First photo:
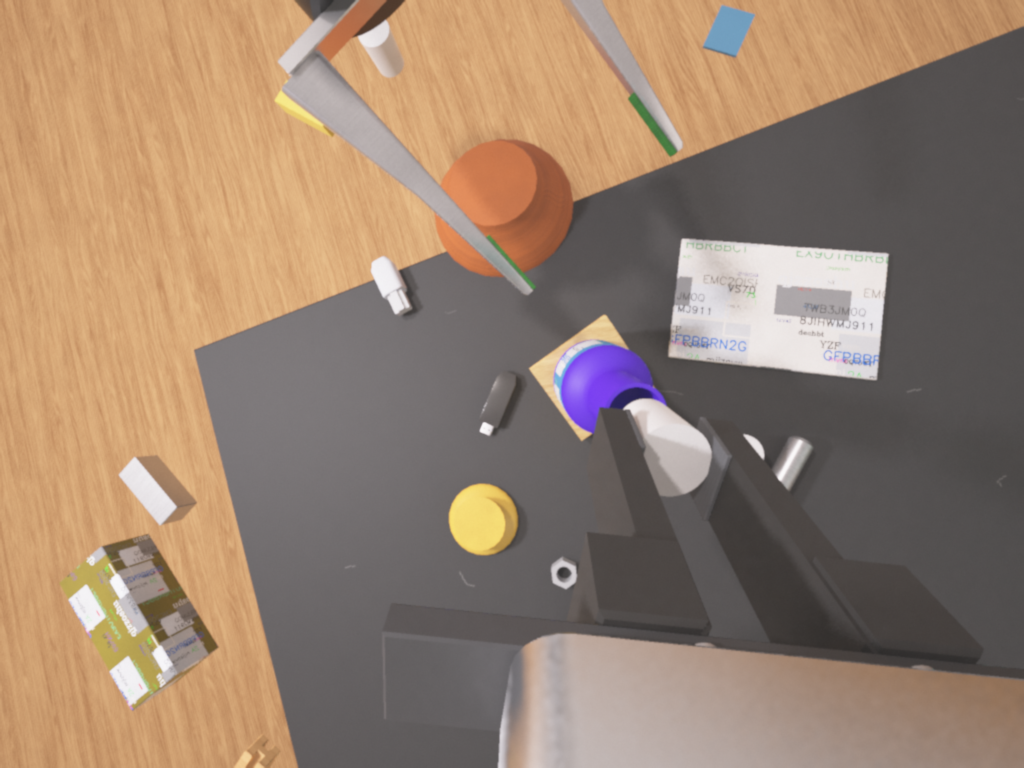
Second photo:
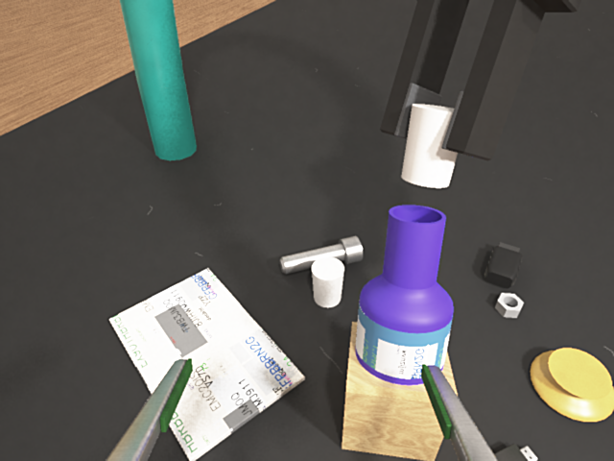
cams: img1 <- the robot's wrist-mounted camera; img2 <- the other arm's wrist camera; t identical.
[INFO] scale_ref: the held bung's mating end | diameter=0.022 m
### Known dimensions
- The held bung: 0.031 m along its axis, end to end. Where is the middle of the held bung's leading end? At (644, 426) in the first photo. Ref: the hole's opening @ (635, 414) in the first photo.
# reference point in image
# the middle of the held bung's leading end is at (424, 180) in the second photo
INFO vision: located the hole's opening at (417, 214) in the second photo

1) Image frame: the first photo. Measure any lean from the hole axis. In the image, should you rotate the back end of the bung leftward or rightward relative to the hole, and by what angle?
Rightward, 3°
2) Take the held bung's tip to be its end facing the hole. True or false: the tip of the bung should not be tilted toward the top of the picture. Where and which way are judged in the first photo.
True
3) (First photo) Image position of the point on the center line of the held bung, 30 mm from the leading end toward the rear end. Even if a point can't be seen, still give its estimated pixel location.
(670, 459)
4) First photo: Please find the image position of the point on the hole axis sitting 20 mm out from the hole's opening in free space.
(652, 428)
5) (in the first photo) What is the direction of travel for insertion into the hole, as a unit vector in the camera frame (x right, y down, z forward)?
[-0.04, -0.19, 0.98]
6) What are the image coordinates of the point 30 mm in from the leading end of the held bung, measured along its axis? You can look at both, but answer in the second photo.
(439, 111)
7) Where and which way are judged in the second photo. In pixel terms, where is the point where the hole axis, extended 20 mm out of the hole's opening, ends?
(422, 171)
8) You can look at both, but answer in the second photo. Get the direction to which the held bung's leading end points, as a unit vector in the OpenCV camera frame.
[-0.11, 0.93, 0.36]
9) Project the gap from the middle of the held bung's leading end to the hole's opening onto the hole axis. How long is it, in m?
0.0163 m
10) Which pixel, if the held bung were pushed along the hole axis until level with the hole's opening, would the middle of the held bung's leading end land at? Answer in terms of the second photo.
(420, 214)
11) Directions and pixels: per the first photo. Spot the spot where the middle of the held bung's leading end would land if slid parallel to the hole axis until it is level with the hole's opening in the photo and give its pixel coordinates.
(631, 414)
